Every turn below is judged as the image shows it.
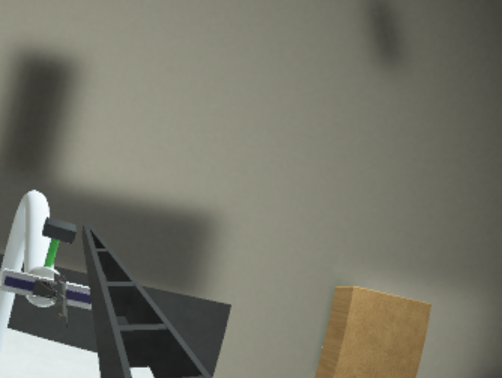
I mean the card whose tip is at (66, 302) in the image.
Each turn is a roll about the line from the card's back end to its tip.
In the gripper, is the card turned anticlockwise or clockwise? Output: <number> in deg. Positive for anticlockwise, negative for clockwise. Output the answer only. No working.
15
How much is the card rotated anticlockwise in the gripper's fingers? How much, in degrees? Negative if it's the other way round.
15
